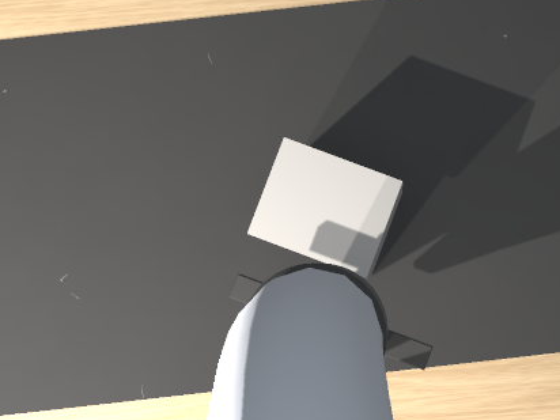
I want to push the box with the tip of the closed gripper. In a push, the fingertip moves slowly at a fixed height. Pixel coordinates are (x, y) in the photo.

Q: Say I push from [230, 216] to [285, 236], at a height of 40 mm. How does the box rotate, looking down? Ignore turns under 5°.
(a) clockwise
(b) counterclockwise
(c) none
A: b
